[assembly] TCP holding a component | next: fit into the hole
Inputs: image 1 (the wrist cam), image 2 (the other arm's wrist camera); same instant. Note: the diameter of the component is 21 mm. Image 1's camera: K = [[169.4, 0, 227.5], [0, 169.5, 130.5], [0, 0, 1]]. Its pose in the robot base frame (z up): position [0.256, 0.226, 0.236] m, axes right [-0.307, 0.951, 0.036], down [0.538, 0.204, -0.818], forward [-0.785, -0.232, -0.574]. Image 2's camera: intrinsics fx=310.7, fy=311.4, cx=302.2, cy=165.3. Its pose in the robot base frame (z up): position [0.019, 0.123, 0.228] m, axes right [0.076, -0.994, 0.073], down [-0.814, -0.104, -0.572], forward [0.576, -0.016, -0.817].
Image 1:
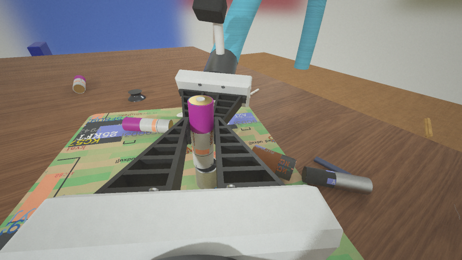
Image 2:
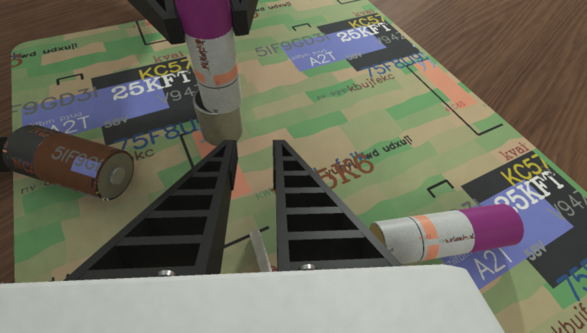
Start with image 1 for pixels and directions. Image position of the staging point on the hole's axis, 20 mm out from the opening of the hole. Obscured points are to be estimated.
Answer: [206, 149]

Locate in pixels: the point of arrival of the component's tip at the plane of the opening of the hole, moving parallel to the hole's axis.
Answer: [203, 161]

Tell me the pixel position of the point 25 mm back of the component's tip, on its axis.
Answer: [202, 143]

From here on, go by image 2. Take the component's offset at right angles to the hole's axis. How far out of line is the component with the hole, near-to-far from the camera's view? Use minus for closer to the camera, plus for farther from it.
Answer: -3 mm

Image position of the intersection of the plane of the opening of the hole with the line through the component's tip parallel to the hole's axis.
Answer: [222, 100]

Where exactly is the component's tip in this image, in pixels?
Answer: [222, 100]

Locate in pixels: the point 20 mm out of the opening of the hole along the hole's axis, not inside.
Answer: [209, 67]

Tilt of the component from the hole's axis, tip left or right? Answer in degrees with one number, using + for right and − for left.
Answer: 0.6

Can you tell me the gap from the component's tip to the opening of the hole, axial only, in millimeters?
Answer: 0

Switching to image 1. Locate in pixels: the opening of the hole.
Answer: [206, 163]

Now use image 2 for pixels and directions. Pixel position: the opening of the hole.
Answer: [215, 97]

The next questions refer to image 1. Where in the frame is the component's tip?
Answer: [203, 161]

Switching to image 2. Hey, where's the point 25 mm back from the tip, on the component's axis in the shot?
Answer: [214, 61]

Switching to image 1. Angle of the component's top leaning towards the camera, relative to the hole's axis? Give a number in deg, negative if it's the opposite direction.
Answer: 0.0

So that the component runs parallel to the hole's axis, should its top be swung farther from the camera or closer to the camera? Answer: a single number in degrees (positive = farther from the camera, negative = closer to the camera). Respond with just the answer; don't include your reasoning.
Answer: 0.0
